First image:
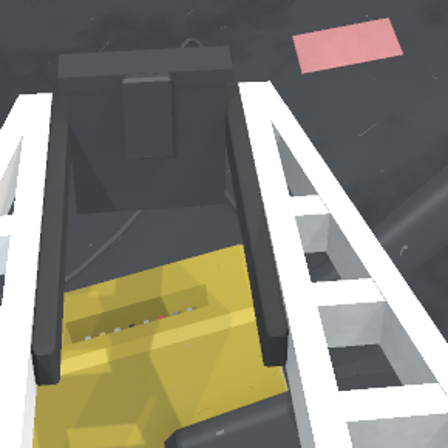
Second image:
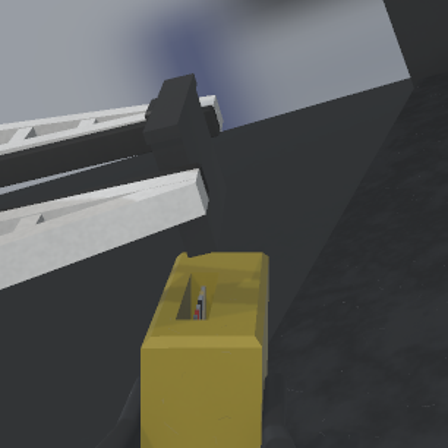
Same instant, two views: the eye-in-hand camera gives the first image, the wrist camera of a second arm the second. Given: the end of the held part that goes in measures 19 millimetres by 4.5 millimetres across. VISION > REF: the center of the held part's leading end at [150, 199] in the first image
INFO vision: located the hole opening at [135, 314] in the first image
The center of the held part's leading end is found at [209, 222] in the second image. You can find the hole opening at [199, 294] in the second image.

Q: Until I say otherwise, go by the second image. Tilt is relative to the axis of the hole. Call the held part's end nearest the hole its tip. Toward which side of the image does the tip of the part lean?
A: Right
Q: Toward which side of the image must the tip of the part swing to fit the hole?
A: Left
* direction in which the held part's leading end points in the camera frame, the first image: [0.00, 0.86, 0.50]
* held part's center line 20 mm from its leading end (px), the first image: [145, 73]
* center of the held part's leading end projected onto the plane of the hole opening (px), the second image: [208, 309]
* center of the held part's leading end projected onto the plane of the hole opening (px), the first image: [179, 292]
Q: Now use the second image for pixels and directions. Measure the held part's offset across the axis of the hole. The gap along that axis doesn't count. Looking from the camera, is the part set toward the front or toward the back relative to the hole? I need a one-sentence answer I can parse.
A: It is set toward the front.
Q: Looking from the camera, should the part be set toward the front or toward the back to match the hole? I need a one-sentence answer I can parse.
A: It should be set toward the back.
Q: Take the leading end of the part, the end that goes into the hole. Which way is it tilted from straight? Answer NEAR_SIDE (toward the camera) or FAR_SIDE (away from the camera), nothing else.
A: FAR_SIDE
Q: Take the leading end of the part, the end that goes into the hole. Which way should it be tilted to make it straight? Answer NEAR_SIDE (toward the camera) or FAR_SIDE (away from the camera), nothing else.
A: NEAR_SIDE
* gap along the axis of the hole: 14.5 mm
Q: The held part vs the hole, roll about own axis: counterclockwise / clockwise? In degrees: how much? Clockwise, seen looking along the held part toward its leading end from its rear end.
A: clockwise, 1°
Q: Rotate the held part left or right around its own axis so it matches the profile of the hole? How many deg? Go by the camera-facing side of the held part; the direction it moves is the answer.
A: right, 1°
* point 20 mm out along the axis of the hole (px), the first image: [92, 182]
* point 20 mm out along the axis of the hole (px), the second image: [199, 178]
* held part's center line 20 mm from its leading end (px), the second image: [173, 110]
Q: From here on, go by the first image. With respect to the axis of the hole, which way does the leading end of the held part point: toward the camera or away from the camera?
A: away
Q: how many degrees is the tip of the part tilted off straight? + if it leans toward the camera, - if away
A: -17°
